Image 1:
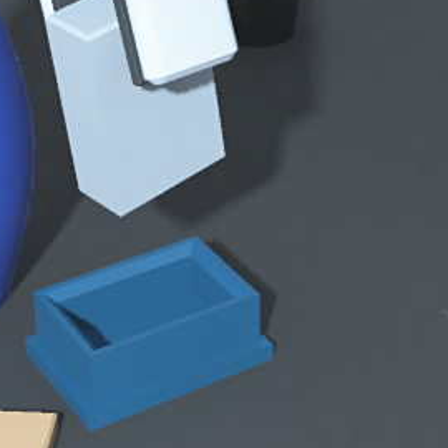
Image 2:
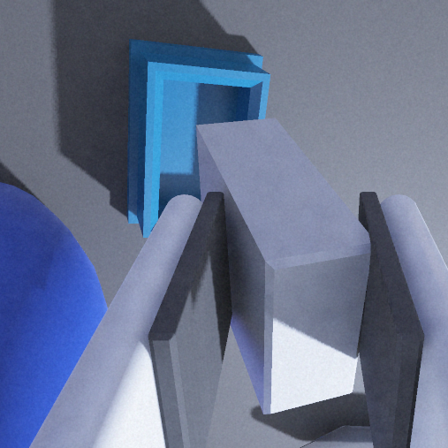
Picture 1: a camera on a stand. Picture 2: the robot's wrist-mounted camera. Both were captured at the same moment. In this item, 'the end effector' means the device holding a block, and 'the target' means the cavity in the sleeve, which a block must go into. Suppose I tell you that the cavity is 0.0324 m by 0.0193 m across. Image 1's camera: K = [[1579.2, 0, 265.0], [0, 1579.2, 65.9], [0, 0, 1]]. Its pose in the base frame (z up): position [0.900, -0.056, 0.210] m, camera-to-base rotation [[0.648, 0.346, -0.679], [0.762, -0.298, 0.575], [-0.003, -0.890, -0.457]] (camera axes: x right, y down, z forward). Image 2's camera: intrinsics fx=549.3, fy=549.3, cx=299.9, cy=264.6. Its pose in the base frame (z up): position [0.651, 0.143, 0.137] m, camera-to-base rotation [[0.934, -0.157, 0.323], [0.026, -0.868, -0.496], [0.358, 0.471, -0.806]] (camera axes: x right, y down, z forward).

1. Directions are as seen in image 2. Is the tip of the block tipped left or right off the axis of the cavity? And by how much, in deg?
1 degree right
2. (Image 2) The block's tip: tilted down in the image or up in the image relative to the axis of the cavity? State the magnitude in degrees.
7 degrees up
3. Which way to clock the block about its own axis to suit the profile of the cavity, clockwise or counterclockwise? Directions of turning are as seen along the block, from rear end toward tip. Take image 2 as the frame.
clockwise
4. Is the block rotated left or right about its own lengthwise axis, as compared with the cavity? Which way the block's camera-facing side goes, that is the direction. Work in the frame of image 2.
left
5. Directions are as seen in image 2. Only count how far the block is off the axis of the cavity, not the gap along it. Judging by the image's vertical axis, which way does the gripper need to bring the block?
Down
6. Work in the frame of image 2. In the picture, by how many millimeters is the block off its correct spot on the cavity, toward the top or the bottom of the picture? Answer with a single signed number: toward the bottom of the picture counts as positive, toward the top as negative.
-3.0 mm
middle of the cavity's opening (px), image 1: (146, 293)
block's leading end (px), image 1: (153, 176)
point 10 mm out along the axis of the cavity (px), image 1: (144, 253)
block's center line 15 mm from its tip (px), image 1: (142, 114)
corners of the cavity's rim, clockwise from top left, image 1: (56, 294), (189, 248), (235, 291), (98, 342)
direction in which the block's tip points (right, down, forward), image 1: [0.11, 0.85, 0.51]
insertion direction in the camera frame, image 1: [0.00, 0.89, 0.46]
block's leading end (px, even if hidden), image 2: (237, 189)
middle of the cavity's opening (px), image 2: (204, 158)
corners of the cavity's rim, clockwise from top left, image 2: (165, 81), (253, 89), (238, 222), (159, 223)
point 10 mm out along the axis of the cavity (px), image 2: (215, 173)
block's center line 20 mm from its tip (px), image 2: (268, 248)
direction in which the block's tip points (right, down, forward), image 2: [-0.34, -0.57, 0.75]
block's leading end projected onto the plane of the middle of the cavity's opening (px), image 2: (204, 145)
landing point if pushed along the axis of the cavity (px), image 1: (158, 288)
